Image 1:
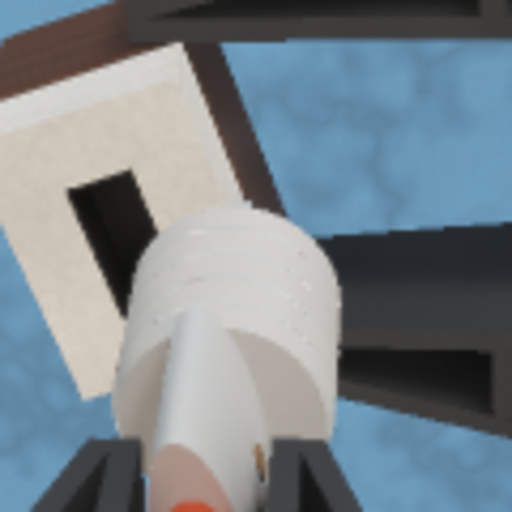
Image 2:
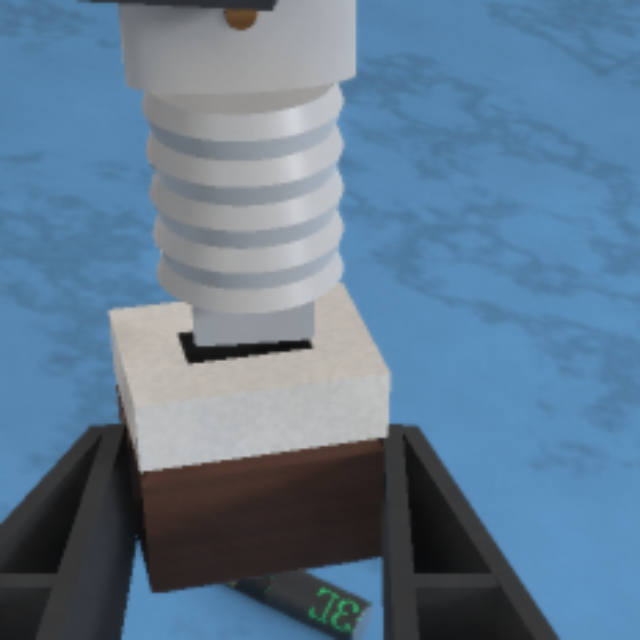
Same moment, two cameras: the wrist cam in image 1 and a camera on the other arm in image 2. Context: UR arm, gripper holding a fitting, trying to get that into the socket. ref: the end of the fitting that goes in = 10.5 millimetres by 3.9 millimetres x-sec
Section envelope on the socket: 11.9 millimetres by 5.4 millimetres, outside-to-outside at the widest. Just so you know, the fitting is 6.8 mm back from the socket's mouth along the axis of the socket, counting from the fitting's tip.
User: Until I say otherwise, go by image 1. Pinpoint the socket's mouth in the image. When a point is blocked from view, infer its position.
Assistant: (126, 246)
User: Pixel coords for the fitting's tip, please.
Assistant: (241, 262)
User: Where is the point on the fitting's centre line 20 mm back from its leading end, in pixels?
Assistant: (224, 399)
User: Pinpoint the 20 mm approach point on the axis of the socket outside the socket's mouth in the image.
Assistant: (102, 372)
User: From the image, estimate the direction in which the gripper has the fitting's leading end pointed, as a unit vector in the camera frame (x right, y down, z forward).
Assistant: [0.03, -0.60, 0.80]
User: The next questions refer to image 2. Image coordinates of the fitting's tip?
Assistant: (253, 332)
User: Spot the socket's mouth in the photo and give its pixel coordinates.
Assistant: (245, 340)
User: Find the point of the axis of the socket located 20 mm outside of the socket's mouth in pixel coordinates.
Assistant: (238, 143)
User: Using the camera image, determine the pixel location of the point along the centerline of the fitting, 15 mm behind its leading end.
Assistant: (245, 171)
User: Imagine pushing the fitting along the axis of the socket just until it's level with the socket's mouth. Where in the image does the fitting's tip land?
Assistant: (255, 396)
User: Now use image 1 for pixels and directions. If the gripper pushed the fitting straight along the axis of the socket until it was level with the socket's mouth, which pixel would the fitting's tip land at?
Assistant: (245, 223)
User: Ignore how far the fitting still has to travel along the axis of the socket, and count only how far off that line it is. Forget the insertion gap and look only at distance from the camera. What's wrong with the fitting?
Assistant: Too close to the camera.
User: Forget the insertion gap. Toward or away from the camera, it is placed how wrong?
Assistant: Too much toward the camera
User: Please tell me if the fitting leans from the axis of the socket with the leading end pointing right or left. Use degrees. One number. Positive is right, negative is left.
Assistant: 0
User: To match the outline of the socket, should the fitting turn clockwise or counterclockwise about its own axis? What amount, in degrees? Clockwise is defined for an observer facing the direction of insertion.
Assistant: 8 deg counterclockwise
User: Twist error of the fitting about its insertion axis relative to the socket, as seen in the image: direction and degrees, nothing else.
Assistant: clockwise 8°
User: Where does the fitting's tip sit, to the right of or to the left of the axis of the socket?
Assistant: right
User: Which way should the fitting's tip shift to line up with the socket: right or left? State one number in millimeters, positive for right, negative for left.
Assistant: -9.0
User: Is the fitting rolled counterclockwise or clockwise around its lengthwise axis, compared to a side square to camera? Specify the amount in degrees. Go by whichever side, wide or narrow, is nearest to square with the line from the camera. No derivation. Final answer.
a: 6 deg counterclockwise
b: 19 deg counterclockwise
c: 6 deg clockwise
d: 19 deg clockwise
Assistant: b
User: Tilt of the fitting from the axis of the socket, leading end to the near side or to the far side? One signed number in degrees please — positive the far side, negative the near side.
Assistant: -1
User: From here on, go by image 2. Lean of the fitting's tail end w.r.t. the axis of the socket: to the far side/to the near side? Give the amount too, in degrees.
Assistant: 1 deg to the far side
